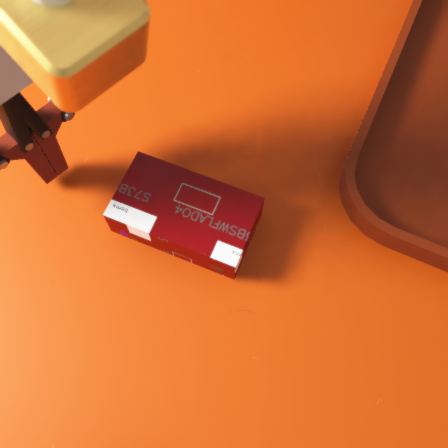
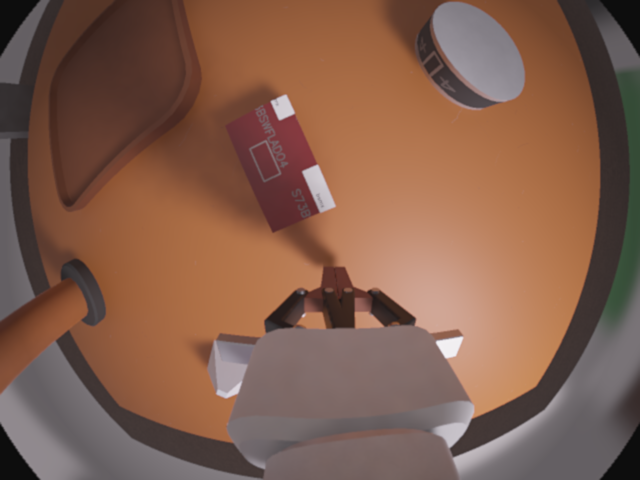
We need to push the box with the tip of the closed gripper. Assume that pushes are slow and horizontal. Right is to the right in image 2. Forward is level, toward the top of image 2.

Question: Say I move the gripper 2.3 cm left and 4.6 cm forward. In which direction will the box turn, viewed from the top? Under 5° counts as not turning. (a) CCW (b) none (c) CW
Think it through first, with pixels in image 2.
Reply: The push goes from (334, 272) to (300, 207).
In image 2, it goes mostly up.
The center of mass is at (281, 163).
The push's line passes through the center of mass.
Pushing up, through the center of mass, slides it with almost no turn.
Answer: b
